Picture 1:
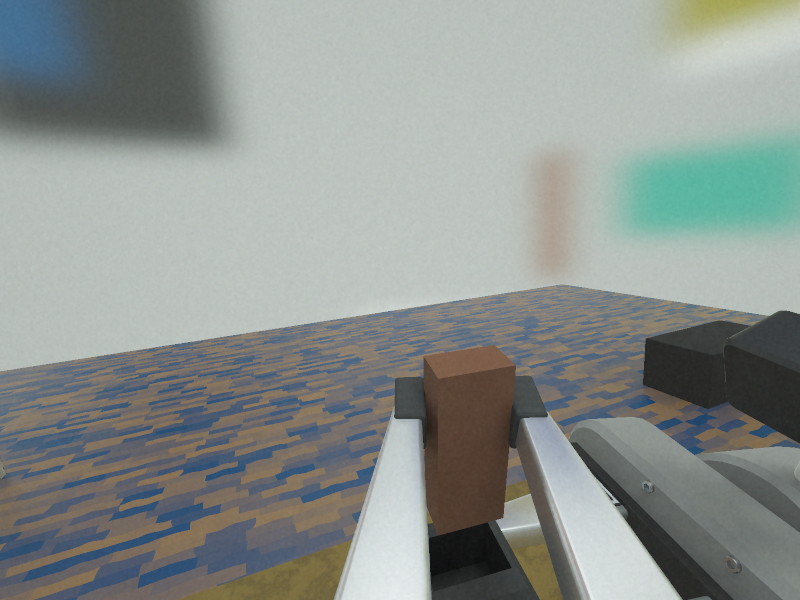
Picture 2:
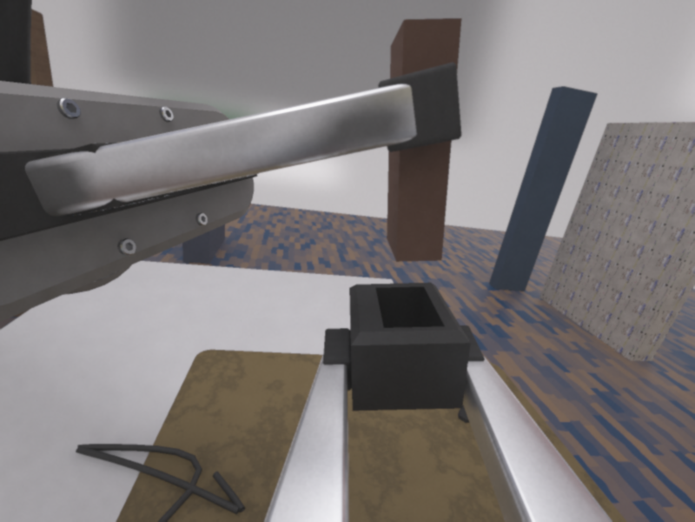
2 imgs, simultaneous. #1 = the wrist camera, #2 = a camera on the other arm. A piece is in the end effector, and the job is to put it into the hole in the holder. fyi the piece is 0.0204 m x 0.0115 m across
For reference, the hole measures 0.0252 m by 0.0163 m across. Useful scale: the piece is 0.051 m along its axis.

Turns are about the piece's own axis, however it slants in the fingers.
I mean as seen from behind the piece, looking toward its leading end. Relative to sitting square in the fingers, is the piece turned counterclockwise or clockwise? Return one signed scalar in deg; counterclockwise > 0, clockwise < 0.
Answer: +15.1

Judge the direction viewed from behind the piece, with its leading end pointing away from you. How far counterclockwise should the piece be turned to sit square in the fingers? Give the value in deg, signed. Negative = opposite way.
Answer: -15.1

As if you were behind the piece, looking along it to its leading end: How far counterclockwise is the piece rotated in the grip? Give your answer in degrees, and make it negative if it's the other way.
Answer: +15.1

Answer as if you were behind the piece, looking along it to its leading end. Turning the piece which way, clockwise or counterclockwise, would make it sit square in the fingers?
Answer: clockwise

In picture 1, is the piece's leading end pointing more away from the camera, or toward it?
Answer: away
